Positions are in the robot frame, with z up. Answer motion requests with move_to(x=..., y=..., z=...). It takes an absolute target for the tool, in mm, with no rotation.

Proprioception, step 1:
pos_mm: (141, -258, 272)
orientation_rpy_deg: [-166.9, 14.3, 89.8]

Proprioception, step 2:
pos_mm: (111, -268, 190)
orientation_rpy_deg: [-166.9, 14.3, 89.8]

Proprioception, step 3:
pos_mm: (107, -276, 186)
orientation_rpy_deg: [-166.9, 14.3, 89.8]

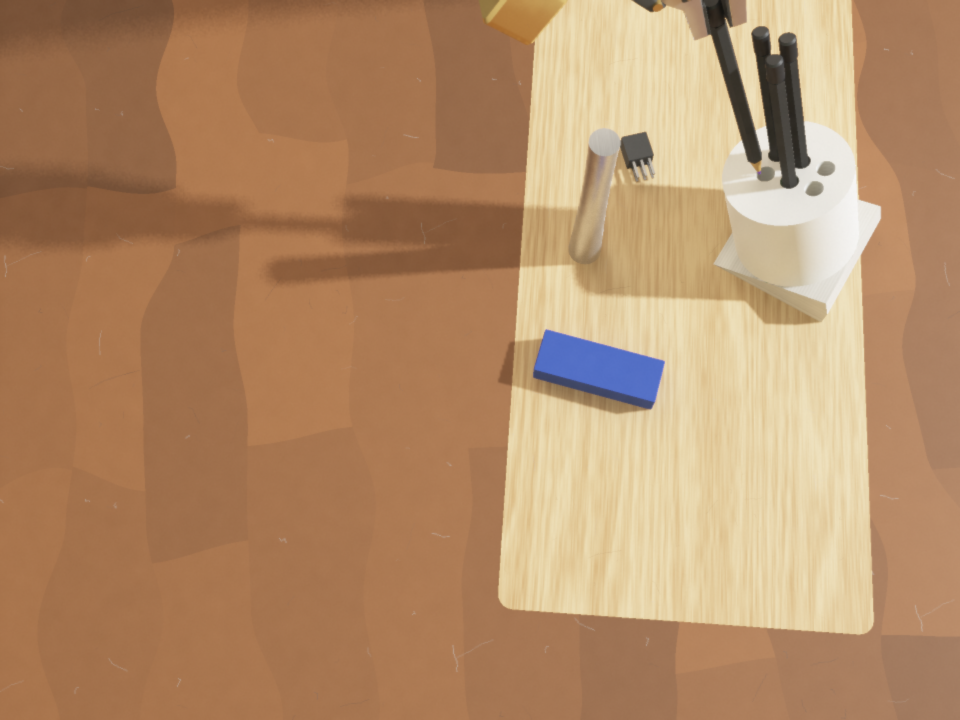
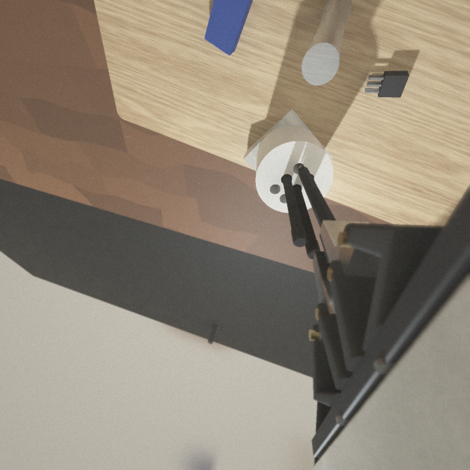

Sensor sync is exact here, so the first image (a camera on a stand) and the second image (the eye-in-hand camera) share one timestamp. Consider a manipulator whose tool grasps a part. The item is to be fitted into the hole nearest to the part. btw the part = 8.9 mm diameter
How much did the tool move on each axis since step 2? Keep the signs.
(-4, -8, -4)
